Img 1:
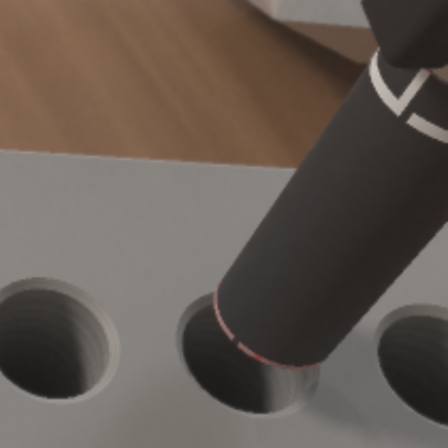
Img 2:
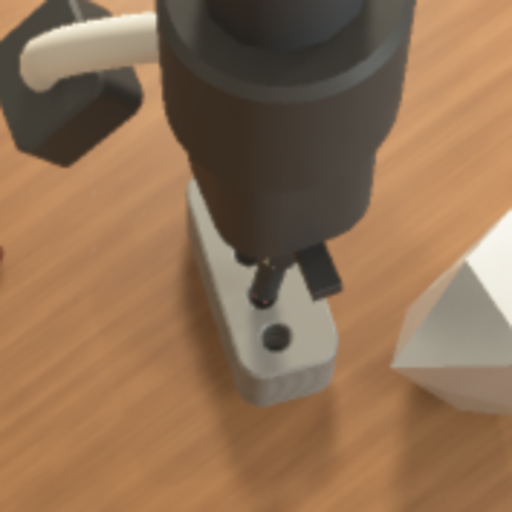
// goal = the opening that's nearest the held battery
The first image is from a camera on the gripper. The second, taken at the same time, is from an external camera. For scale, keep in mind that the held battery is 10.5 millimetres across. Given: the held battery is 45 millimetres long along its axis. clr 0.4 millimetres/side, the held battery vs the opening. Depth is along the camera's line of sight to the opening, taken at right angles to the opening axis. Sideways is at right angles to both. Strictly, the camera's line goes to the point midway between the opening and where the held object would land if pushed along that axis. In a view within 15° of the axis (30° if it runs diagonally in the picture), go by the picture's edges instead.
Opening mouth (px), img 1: x=247, y=352
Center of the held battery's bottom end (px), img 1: x=272, y=319
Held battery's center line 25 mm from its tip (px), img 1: x=419, y=129
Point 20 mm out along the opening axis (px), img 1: x=341, y=236
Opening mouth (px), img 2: x=262, y=294
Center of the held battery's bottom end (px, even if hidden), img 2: x=265, y=288
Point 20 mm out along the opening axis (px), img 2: x=264, y=269
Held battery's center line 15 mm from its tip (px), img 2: x=270, y=271
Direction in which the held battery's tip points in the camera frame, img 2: [-0.06, 0.24, 0.97]
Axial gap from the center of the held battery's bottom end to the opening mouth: 0.51 cm
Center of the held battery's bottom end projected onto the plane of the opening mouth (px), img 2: x=264, y=295
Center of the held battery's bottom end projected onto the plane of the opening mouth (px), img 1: x=251, y=345
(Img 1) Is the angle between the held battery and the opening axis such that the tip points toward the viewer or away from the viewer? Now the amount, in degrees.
Toward, 6°
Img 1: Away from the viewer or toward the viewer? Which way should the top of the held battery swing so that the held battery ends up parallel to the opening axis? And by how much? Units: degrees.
Toward, 6°
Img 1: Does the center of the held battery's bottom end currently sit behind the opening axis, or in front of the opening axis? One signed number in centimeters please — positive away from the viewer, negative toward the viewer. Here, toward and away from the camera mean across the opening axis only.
0.08
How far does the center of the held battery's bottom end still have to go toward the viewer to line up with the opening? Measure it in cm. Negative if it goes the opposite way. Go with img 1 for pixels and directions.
0.08
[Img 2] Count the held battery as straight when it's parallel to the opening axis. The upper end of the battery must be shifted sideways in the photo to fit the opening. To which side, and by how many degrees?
Left, 6°
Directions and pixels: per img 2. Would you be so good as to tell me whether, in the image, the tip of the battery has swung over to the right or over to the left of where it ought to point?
It has swung 6° over to the left.
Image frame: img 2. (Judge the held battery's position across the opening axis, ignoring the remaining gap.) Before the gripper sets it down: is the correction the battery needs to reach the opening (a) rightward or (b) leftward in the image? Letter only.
b
